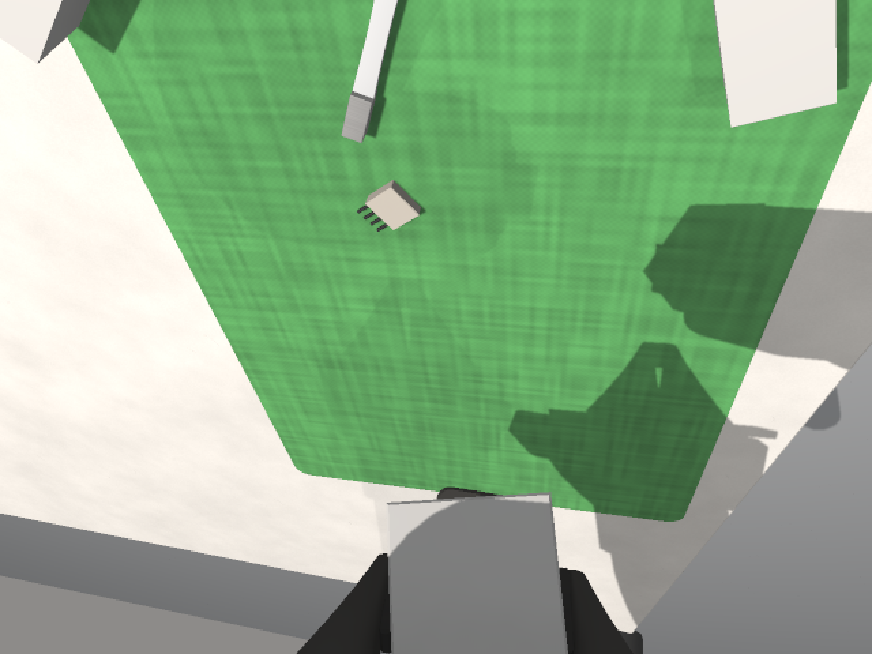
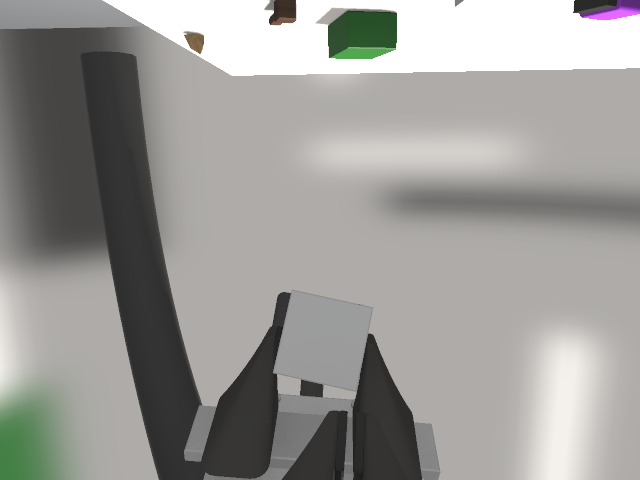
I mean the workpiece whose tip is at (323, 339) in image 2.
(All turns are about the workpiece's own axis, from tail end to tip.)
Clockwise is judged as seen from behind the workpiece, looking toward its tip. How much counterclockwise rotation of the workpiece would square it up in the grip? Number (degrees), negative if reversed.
-8.0

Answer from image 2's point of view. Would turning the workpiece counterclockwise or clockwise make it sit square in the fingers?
counterclockwise

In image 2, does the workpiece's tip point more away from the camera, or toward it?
toward

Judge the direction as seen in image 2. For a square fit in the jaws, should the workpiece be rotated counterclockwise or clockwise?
counterclockwise

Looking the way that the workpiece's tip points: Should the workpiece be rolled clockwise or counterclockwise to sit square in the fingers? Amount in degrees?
clockwise, 8.0°
